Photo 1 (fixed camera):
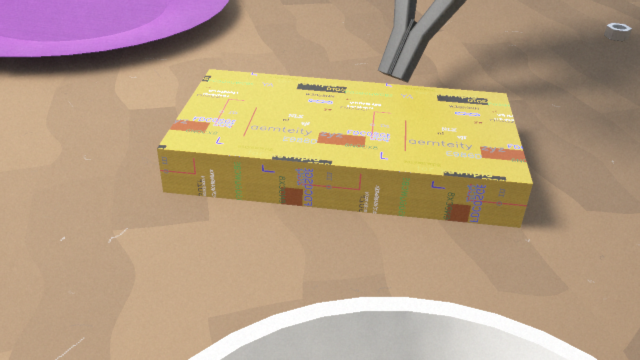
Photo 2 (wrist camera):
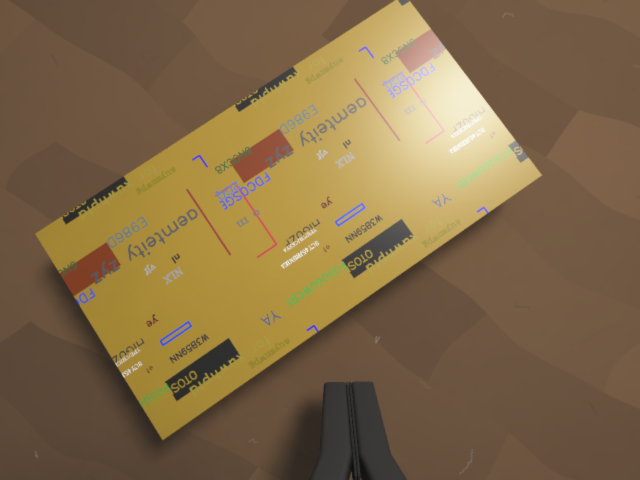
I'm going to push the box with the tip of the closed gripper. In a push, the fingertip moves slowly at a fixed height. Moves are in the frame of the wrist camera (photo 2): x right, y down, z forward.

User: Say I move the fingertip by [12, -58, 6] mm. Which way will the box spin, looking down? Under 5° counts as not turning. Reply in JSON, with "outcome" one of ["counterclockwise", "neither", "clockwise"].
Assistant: {"outcome": "counterclockwise"}

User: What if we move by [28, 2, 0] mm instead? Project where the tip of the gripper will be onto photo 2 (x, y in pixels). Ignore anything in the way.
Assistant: [424, 397]

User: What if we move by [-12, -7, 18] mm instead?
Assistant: [317, 358]

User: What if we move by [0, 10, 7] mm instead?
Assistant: [347, 411]
